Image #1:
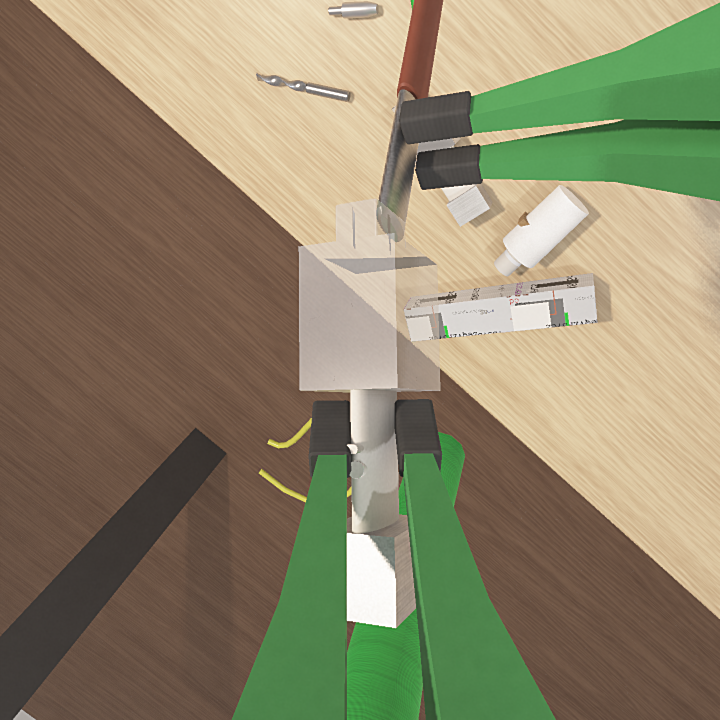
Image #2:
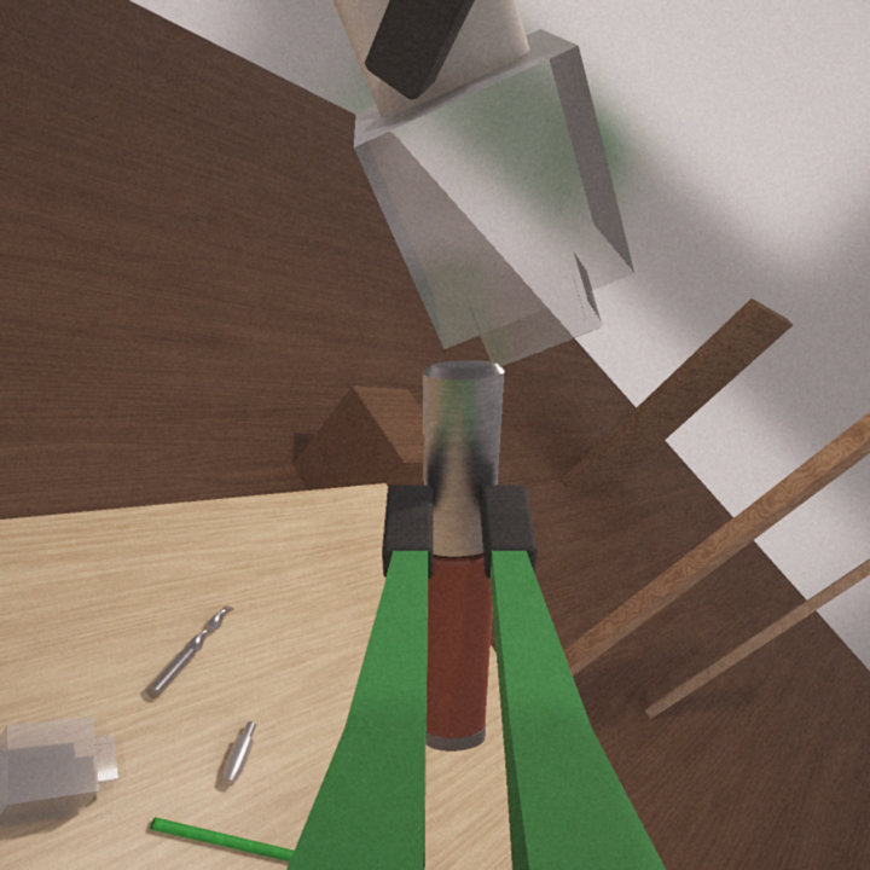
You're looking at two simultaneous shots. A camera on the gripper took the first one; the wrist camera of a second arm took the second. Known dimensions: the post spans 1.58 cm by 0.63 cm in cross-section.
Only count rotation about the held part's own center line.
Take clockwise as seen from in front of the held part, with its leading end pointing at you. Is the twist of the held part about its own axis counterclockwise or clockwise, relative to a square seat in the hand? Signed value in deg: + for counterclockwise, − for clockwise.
-25
